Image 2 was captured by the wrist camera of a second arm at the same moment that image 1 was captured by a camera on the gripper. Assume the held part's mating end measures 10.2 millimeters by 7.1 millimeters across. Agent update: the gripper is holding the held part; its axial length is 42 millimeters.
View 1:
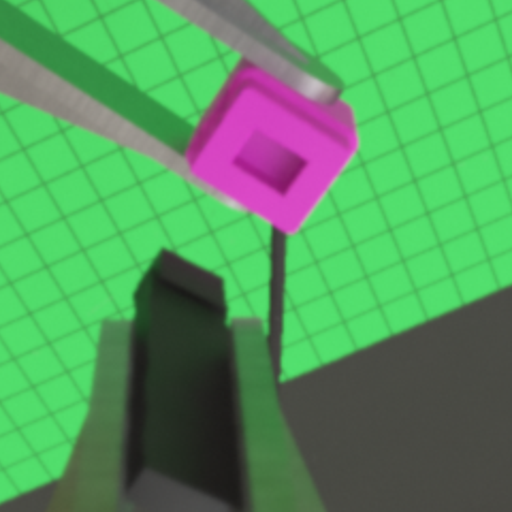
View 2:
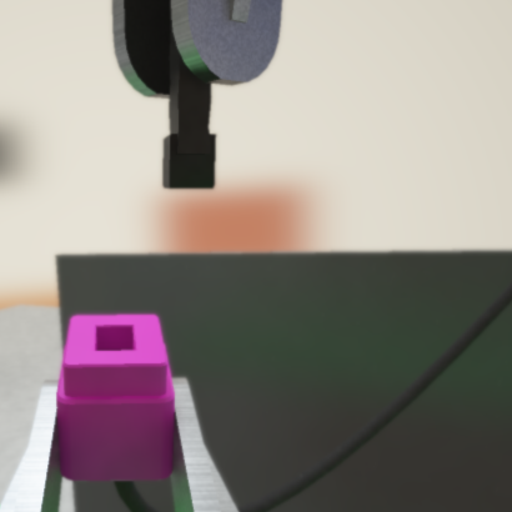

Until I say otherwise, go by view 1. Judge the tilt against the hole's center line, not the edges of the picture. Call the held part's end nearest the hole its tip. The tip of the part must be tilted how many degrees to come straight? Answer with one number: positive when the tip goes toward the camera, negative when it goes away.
-4°
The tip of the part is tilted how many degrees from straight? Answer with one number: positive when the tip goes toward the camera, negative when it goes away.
+4°
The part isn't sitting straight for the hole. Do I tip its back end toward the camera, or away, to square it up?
Toward
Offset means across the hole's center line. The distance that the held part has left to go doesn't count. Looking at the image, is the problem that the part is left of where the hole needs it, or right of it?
It's left of it.
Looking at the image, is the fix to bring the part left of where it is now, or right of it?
The fix is to bring it right.
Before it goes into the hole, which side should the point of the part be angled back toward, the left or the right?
It should be angled back toward the right.
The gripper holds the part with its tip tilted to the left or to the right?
The tip is tilted to the left.
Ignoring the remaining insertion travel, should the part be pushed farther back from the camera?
No.
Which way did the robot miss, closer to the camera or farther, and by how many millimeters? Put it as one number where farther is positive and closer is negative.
+9 mm
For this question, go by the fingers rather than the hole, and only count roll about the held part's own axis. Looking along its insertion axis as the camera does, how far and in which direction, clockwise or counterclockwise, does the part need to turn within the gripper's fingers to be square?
It needs to turn 31° counterclockwise in the fingers.
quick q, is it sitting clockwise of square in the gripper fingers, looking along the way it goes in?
yes
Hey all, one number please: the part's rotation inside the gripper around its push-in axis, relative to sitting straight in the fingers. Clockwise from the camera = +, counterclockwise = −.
31°
